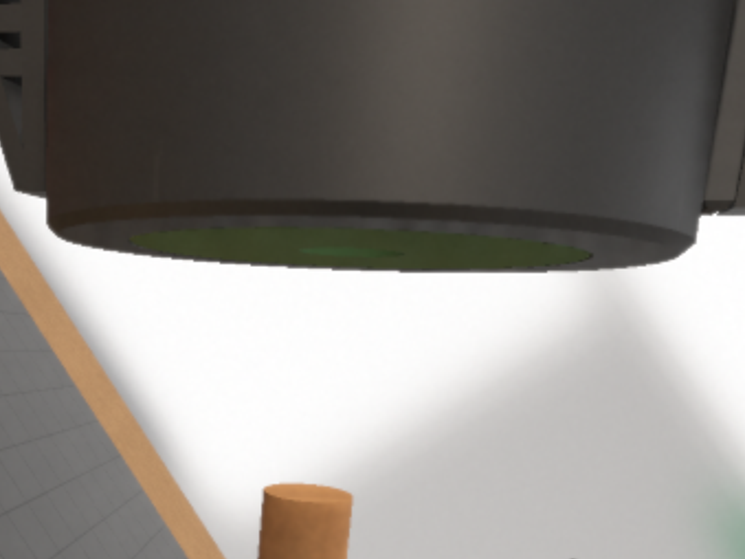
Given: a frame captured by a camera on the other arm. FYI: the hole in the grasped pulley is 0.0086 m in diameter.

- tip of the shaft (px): (307, 492)
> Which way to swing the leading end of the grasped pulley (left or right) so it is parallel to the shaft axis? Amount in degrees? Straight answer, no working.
left, 1 degree
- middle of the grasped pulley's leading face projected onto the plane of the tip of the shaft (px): (327, 503)
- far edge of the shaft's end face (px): (309, 483)
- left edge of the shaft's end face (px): (263, 488)
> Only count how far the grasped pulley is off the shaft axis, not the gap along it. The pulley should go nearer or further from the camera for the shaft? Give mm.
Further, 4.1 mm.
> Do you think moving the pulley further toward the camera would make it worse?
Yes
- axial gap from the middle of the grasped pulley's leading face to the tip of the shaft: 21.2 mm
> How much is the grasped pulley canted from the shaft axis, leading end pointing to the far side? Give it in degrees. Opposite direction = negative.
-1
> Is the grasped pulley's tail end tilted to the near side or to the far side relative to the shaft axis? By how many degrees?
far side, 1 degree
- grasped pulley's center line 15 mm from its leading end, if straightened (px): (369, 55)
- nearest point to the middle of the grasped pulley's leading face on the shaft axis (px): (329, 254)
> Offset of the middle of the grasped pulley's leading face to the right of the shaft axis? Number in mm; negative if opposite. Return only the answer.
+1.8
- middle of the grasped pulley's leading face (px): (351, 252)
